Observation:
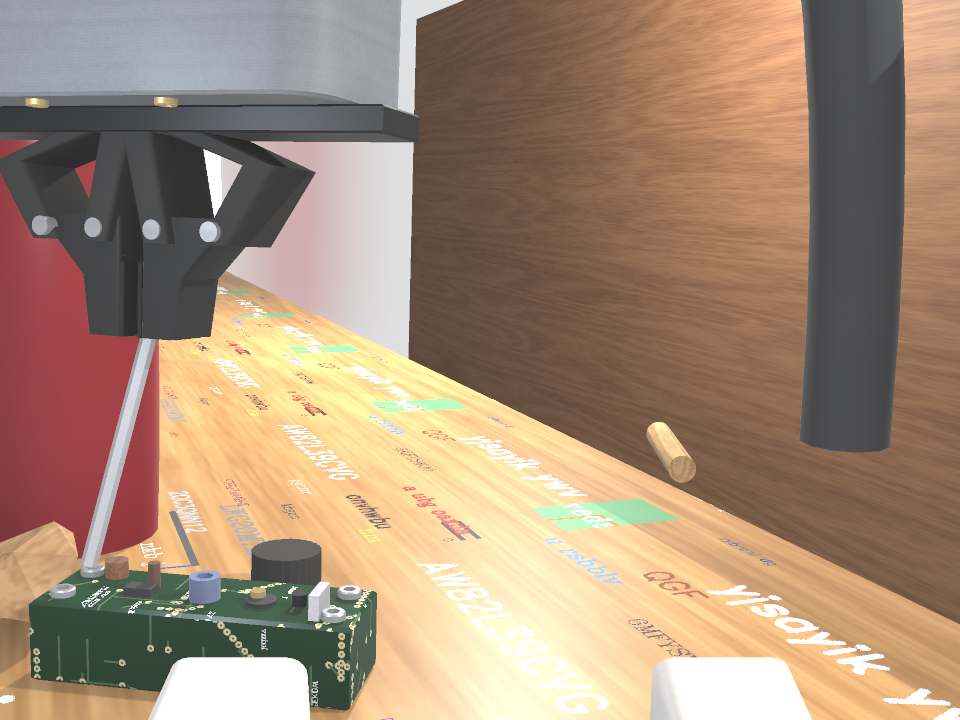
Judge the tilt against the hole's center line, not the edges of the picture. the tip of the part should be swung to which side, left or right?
right
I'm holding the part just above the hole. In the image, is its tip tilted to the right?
No
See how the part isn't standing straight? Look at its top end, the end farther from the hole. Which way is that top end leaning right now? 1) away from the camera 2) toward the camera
1
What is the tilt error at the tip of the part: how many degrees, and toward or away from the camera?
16° toward the camera
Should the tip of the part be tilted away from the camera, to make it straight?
Yes
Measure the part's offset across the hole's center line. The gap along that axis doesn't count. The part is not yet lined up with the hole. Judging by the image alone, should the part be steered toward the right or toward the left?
Toward the right
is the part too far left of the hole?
yes
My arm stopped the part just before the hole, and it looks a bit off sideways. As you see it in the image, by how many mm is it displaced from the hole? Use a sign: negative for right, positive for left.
+25.9 mm
